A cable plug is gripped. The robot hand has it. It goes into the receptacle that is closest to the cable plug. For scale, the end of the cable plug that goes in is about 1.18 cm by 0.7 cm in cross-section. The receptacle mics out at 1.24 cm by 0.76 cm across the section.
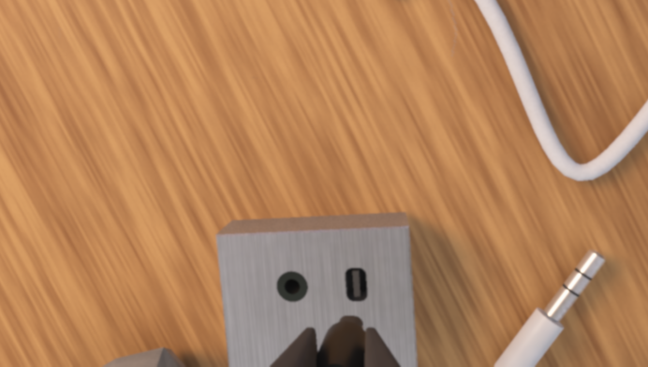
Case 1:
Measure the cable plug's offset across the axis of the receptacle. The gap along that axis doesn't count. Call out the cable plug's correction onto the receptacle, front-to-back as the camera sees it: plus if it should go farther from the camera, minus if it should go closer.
-0.8 mm
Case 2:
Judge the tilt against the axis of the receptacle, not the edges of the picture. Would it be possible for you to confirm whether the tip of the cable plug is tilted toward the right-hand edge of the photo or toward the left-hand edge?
It is tilted toward the right-hand edge.
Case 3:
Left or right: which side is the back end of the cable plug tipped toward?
Left
